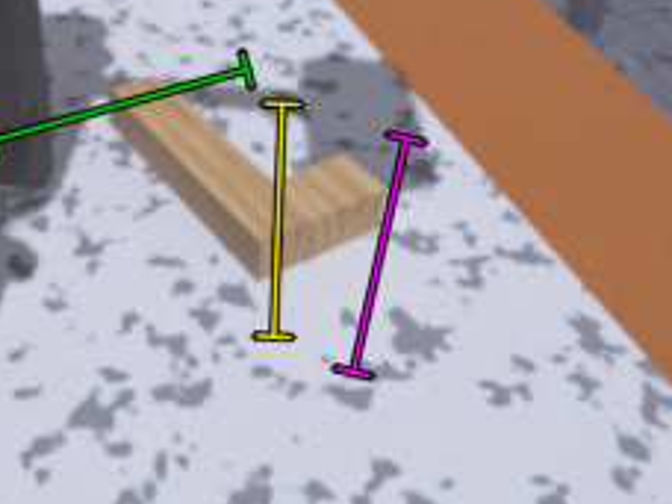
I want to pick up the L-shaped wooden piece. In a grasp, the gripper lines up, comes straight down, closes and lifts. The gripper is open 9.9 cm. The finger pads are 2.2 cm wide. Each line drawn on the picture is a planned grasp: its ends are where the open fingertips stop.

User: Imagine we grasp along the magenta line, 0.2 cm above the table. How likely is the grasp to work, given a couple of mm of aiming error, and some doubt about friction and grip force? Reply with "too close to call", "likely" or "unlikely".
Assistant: unlikely
